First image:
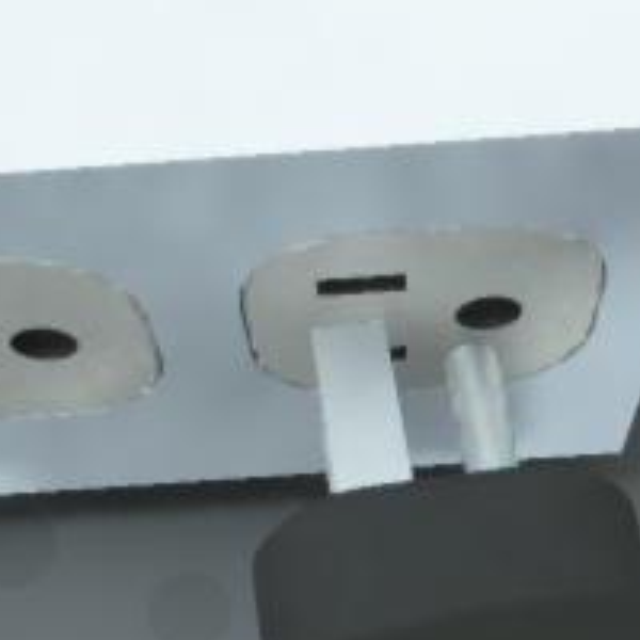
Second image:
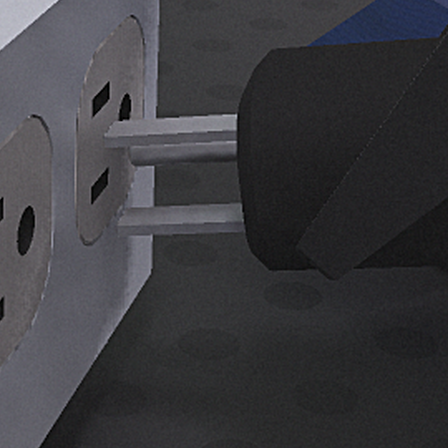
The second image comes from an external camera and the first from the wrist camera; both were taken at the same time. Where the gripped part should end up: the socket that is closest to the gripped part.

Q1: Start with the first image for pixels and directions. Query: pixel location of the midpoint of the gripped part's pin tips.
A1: [405, 363]

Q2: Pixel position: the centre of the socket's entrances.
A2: [422, 318]

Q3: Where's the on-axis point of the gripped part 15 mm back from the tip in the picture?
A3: [431, 505]

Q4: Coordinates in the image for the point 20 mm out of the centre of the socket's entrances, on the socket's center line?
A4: [438, 532]

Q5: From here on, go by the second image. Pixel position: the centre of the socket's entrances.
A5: [111, 129]

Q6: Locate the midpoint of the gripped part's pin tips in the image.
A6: [121, 165]

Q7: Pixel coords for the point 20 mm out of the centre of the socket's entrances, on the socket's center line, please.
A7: [254, 149]

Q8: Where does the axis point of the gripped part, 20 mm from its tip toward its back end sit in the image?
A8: [266, 157]

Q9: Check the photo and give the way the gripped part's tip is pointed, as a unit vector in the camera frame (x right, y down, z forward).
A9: [-0.96, 0.05, 0.29]

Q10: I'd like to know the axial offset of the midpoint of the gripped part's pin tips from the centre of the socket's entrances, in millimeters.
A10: 2.0

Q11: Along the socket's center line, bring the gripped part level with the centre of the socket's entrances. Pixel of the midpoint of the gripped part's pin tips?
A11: [107, 162]

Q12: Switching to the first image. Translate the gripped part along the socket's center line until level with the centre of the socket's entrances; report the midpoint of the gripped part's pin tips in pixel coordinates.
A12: [403, 343]

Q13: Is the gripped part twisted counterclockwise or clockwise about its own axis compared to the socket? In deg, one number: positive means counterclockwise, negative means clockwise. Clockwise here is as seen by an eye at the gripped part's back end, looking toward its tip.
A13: -1

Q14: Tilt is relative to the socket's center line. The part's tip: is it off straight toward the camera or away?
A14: Away, by 9°.

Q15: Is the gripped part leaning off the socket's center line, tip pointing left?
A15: yes

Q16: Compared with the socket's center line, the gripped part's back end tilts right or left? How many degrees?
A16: 5 degrees right

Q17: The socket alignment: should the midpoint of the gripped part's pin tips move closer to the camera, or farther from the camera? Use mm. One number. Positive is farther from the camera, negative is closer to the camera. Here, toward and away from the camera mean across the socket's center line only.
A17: -4.3

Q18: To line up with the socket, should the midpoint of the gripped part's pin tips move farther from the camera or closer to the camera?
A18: closer

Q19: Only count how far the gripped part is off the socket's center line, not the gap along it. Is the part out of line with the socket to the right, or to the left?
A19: left

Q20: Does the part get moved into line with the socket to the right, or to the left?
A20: right
